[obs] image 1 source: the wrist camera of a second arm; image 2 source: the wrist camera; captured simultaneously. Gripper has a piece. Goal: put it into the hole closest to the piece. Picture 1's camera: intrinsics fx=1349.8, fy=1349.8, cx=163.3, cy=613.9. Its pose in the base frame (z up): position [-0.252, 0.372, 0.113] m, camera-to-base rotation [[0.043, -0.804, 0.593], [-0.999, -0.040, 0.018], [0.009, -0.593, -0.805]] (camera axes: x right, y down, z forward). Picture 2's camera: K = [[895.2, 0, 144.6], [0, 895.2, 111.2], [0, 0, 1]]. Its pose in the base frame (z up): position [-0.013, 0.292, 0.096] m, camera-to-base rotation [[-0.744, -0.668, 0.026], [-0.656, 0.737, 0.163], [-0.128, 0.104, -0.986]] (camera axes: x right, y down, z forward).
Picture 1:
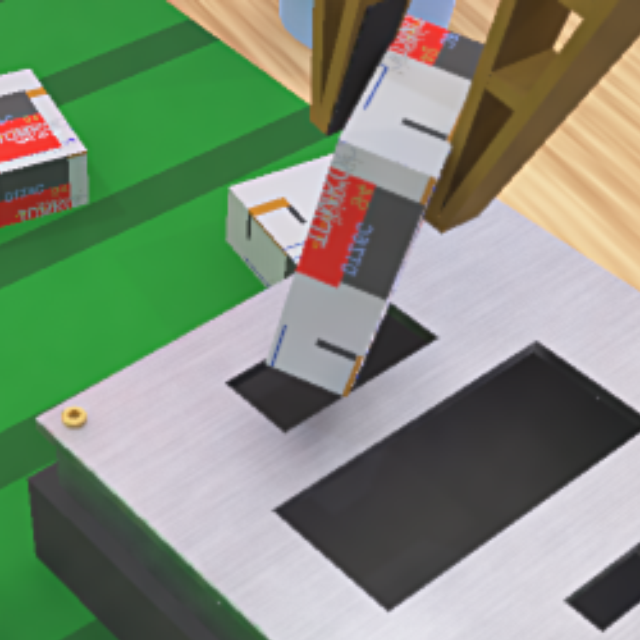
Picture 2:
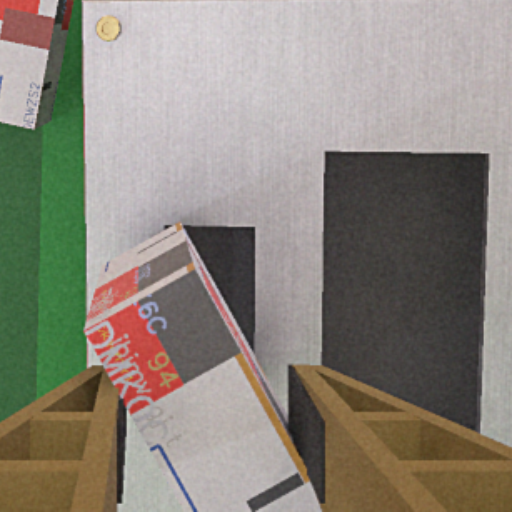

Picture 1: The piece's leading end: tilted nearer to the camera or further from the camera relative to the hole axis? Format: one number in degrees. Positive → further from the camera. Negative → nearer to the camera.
0
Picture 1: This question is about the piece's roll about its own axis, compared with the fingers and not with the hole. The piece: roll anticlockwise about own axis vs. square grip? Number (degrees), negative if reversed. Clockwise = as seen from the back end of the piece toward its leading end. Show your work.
Across its leading end, its midline runs from [299, 297] to [377, 329]
Square in the fingers, that would run from [310, 287] to [366, 340]
So it's rolled about 29° anticlockwise
Final answer: 29
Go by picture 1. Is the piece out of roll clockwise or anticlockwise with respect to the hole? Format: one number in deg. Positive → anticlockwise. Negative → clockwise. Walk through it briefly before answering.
Across its leading end, its midline runs from [299, 297] to [377, 329]
Matched to the hole, that would run from [310, 287] to [366, 340]
So it's rolled about 29° anticlockwise
Final answer: 29
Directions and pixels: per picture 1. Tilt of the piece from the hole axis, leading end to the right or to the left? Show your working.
Leading end at [338, 313]
50 mm back along its center line: [420, 94]
If it were straight, that would be at [371, 84]
The difference has a component of 49.2 px to the right
At about 5.97 px/mm, that's 49.2 / 5.97 = 8.2 mm
Its back end leans asin(8.2 / 50) = 9° that way, so its leading end points to the left
Final answer: Left
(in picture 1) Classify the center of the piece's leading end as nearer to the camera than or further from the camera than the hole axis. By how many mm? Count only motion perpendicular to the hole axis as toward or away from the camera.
Further, 2.7 mm
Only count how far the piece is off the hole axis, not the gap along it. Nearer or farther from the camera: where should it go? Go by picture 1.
nearer
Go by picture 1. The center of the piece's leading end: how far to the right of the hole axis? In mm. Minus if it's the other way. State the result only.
-0.4
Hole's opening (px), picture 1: [333, 360]
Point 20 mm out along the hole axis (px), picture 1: [345, 282]
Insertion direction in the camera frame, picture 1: [-0.01, 0.59, 0.81]
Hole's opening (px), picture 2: [209, 332]
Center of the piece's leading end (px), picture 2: [195, 341]
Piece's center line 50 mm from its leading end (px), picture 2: [216, 437]
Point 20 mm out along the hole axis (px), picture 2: [202, 371]
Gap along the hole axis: 9.8 mm
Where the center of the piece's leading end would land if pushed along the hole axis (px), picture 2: [199, 323]
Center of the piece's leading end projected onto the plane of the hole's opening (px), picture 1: [332, 350]
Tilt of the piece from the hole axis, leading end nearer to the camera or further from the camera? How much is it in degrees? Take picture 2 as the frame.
Further, 7°
